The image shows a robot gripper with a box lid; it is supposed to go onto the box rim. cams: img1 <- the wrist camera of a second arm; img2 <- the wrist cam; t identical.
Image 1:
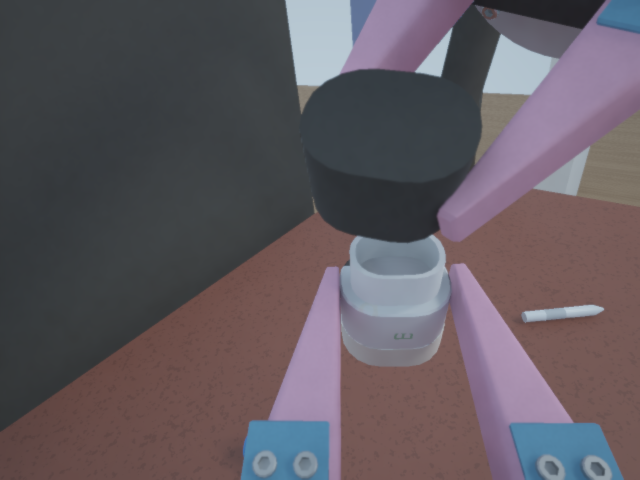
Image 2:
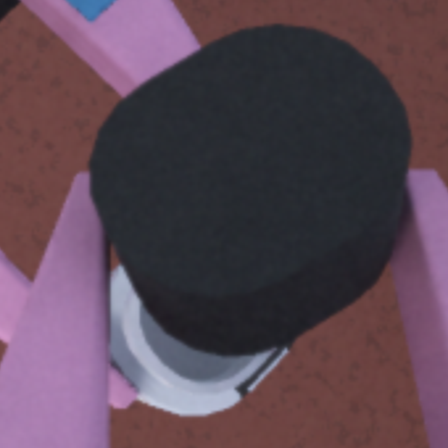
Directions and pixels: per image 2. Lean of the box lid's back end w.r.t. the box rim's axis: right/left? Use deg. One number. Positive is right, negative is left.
-14
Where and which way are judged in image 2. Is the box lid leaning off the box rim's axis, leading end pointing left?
No
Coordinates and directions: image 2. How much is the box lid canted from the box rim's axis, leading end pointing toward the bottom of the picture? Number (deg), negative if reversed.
+15
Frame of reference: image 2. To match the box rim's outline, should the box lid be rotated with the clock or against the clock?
against
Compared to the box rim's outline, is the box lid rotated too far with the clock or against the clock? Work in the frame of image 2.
with
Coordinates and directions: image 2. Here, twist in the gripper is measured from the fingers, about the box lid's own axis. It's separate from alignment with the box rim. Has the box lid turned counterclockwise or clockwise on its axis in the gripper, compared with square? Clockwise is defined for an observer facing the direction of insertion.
Counterclockwise
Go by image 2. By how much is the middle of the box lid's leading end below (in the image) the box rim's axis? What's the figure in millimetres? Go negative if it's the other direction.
-7
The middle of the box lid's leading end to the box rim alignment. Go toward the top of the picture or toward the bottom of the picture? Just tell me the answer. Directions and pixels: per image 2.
Down
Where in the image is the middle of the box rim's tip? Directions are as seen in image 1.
[396, 251]
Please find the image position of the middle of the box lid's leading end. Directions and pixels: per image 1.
[382, 190]
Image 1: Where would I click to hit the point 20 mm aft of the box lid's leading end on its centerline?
[387, 127]
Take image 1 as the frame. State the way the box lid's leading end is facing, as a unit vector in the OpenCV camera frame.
[0.10, 0.46, 0.88]
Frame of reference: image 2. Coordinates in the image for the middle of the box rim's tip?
[218, 302]
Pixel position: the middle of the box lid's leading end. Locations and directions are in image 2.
[256, 233]
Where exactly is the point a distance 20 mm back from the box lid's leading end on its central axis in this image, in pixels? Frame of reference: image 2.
[246, 159]
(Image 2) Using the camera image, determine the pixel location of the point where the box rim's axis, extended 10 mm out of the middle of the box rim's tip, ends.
[231, 298]
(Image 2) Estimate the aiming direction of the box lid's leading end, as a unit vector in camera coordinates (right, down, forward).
[0.23, 0.46, 0.86]
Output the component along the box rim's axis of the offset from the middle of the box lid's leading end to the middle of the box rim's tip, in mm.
24 mm
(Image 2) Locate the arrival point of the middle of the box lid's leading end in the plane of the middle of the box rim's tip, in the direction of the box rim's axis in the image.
[220, 253]
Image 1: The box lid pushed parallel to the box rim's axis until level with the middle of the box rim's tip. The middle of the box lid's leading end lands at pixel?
[379, 263]
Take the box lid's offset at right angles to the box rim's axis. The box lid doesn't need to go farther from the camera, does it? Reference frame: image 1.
Yes, it does.
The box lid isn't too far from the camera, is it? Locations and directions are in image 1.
No, it isn't.
